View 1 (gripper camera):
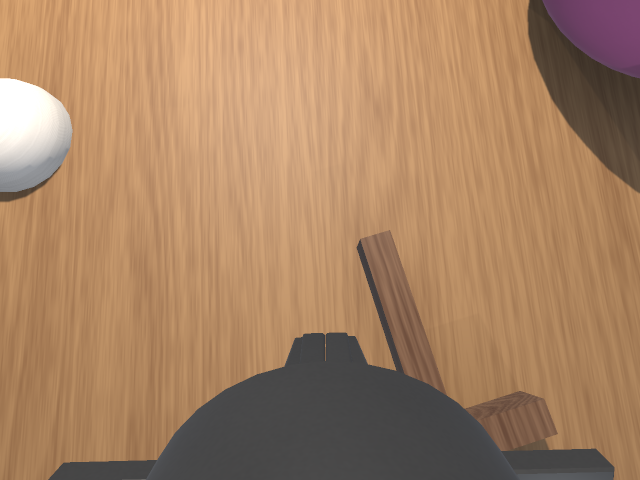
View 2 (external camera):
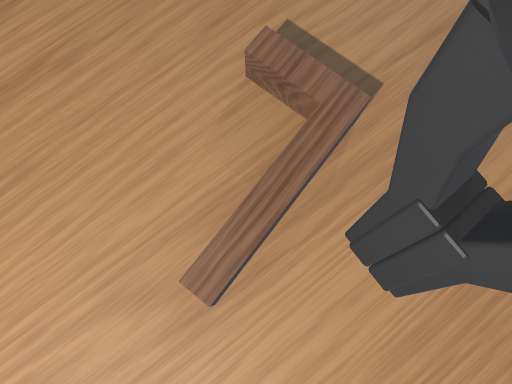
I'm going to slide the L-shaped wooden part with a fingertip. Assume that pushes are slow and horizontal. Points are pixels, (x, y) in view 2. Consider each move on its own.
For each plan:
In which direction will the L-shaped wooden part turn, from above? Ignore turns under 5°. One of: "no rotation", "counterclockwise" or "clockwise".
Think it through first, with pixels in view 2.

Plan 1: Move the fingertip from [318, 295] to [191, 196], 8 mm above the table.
Center of mass: [281, 158]
Looking along the push, its line passes 38 mm left of the center of mass.
Pushing on the left turns it clockwise.
Answer: clockwise

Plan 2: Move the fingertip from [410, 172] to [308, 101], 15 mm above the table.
Center of mass: [281, 158]
Looking along the push, its line passes 29 mm right of the center of mass.
Pushing on the right turns it counterclockwise.
Answer: counterclockwise

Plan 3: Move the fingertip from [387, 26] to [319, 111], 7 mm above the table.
Center of mass: [281, 158]
The line of the push goes through the center of mass.
That leaves almost no lever to turn it.
Answer: no rotation

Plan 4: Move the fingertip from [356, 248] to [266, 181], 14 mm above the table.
Center of mass: [281, 158]
Looking along the push, its line passes 13 mm left of the center of mass.
Pushing on the left turns it clockwise.
Answer: clockwise

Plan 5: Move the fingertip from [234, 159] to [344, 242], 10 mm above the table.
Center of mass: [281, 158]
Looking along the push, its line passes 13 mm right of the center of mass.
Pushing on the right turns it counterclockwise.
Answer: counterclockwise

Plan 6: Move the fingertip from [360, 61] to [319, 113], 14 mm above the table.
Center of mass: [281, 158]
Looking along the push, its line passes 1 mm left of the center of mass.
That leaves almost no lever to turn it.
Answer: no rotation

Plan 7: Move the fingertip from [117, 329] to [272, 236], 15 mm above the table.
Center of mass: [281, 158]
Looking along the push, its line passes 28 mm right of the center of mass.
Pushing on the right turns it counterclockwise.
Answer: counterclockwise

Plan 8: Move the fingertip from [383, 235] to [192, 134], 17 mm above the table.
Center of mass: [281, 158]
Looking along the push, its line passes 11 mm left of the center of mass.
Pushing on the left turns it clockwise.
Answer: clockwise
